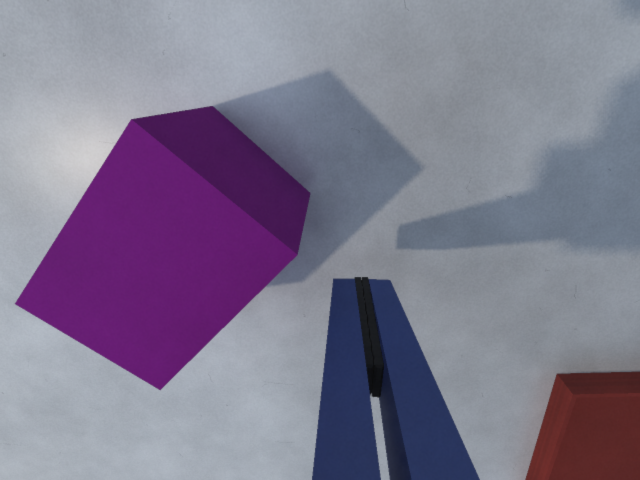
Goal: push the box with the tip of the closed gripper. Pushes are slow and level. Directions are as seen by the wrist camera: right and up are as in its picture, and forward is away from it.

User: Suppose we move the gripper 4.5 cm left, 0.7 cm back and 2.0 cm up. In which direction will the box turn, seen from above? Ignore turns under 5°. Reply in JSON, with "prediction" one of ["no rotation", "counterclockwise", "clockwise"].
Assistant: {"prediction": "counterclockwise"}

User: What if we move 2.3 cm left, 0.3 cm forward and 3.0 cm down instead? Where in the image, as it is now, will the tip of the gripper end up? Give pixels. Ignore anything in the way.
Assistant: [288, 380]

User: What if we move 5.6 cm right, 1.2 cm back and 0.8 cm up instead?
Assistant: [567, 266]

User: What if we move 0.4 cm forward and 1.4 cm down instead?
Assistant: [358, 328]
